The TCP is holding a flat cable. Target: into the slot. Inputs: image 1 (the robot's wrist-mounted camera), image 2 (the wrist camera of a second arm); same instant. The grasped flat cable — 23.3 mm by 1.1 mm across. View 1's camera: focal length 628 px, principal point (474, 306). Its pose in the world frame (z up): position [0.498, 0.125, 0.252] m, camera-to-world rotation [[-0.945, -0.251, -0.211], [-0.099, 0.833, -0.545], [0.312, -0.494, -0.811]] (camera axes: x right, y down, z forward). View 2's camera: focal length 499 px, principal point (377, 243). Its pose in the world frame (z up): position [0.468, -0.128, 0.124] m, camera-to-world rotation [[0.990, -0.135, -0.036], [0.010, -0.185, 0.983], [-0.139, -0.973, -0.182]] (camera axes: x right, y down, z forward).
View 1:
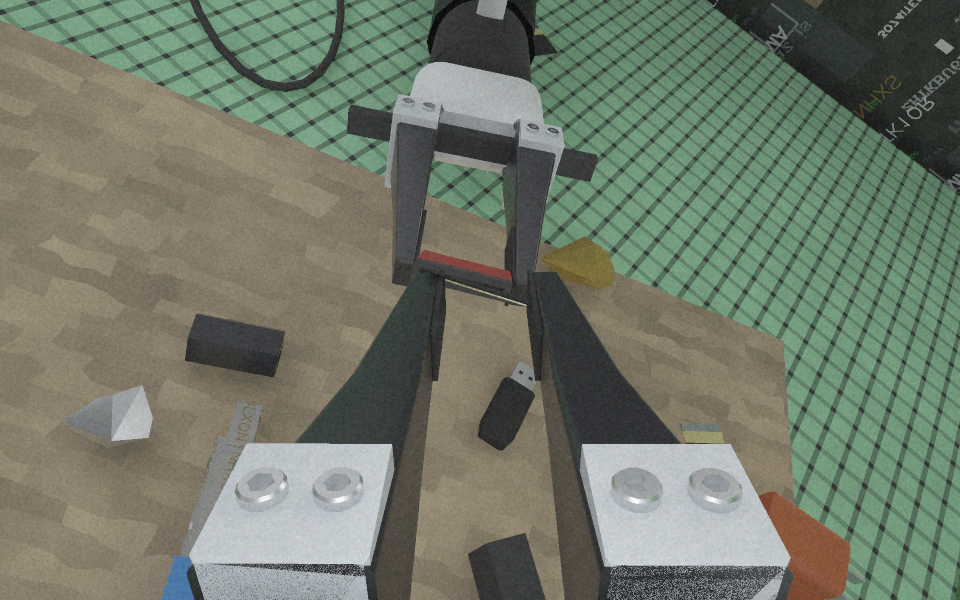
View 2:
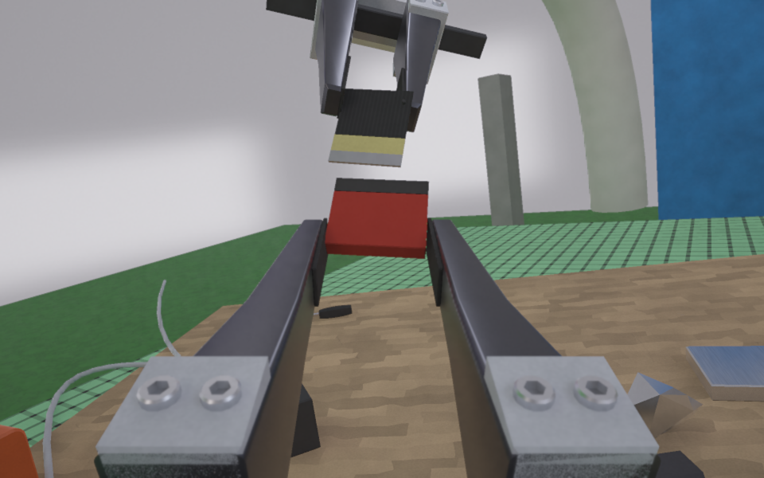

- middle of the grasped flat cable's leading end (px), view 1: (484, 291)
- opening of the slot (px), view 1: (461, 281)
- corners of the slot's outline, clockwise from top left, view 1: (420, 268), (503, 289), (502, 294), (419, 273)
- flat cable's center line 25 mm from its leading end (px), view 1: (479, 286)
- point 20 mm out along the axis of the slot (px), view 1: (457, 294)
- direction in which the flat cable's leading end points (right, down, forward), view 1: [0.06, 0.02, 1.00]
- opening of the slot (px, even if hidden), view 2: (382, 185)
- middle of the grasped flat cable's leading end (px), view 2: (364, 164)
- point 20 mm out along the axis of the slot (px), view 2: (388, 138)
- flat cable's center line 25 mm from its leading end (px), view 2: (377, 99)
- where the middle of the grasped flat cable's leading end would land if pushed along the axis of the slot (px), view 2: (361, 184)
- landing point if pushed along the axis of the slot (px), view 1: (484, 286)

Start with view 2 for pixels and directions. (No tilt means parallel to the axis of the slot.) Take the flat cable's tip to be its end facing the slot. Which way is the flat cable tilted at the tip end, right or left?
Left

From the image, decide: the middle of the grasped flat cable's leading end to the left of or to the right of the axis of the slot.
left

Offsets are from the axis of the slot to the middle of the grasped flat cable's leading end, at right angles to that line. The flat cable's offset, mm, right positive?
-6.6 mm

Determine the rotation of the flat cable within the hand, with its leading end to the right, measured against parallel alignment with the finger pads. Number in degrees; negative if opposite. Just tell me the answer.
-2.4

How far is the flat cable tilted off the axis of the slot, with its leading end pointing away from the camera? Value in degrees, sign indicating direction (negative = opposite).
12.4

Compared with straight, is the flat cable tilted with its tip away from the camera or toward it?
It's tilted with its tip away from the camera.

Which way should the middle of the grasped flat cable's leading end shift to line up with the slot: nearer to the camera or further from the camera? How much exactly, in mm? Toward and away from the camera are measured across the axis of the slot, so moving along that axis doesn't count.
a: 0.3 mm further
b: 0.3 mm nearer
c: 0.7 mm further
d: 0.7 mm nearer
d

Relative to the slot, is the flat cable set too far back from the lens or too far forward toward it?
Too far back from the lens, 0.7 mm.

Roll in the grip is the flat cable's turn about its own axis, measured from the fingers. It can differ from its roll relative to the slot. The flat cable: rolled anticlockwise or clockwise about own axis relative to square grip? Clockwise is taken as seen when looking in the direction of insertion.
clockwise

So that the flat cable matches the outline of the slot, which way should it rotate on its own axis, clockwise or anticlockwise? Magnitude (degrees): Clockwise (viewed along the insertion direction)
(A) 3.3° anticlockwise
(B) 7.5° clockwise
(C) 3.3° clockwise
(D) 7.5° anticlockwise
A

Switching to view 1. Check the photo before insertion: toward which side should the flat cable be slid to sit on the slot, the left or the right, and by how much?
The left, 6.5 mm

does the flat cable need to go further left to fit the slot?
yes
